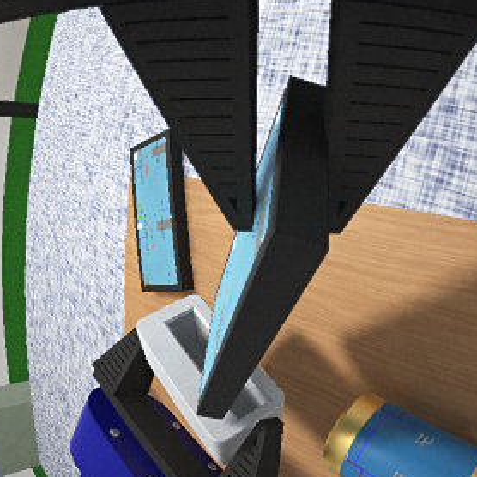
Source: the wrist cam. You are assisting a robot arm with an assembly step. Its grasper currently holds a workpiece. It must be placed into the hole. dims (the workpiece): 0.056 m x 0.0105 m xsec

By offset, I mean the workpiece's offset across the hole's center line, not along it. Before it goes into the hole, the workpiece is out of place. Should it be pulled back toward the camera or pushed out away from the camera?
Pushed out
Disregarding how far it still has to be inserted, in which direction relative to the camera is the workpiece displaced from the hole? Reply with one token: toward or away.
toward
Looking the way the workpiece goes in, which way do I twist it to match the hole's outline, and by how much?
Counterclockwise, 40°
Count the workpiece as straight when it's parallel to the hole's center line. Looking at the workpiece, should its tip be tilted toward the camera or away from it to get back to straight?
toward
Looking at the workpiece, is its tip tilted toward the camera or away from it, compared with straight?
away
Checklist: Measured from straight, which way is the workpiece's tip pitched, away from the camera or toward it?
The tip is pitched 12° away from the camera.
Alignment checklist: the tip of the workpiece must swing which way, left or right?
right
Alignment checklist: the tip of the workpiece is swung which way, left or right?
left
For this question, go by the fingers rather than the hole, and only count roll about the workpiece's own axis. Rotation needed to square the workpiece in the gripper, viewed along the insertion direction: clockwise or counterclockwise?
Counterclockwise
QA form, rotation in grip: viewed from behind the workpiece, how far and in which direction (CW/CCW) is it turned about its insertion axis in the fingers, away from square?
2° CW
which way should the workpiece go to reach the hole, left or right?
left
